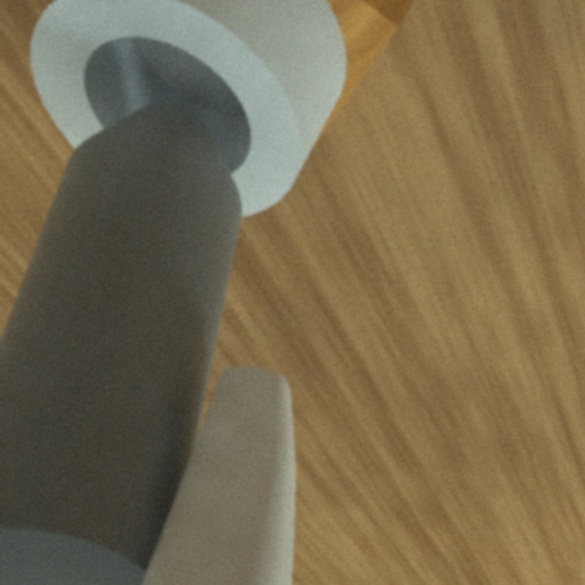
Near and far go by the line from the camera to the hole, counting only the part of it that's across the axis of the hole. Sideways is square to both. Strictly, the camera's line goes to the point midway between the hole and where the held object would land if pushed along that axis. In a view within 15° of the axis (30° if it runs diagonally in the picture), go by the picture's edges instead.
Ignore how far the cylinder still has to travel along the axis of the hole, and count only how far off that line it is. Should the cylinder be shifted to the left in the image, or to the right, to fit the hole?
It should be shifted to the left.
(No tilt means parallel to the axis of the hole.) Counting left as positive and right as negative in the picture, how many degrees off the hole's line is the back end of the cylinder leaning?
-9°
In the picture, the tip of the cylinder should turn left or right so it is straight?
right
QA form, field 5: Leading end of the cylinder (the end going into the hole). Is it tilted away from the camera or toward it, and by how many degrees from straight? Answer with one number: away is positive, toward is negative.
11°
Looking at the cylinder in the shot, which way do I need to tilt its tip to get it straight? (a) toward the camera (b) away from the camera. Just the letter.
a
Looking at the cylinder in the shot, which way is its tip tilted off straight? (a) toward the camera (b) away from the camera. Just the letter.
b
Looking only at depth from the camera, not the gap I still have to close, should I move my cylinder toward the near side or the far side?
Toward the near side.
